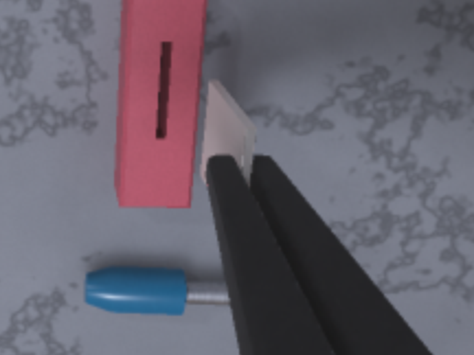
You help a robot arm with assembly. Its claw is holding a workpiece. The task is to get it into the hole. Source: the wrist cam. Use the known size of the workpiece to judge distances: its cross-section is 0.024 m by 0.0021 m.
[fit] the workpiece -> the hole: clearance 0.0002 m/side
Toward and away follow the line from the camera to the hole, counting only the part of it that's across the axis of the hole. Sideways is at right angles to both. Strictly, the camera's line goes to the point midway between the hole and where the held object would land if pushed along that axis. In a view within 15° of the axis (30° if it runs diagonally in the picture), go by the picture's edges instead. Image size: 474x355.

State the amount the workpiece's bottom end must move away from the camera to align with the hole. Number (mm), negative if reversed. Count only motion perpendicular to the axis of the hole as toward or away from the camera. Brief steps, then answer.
Leading end at (208, 128), hole at (163, 91)
Gap along the axis ≈ 1.2 mm
Pushed straight in, it lands at (208, 126)
Its miss has a component of 51.3 px away from the camera
Scale that way ≈ 3.91 px/mm
Offset = 51.3 / 3.91 = 13.1 mm
Answer: -13.1

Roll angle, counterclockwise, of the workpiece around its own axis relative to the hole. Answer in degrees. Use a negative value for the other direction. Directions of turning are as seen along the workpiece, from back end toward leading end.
-1

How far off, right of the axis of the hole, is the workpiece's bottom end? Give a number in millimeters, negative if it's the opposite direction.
5.3
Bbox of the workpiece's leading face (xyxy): [200, 80, 218, 174]
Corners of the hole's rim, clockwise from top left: (161, 41), (172, 41), (165, 139), (155, 139)
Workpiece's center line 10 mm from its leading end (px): (219, 143)
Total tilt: 2°
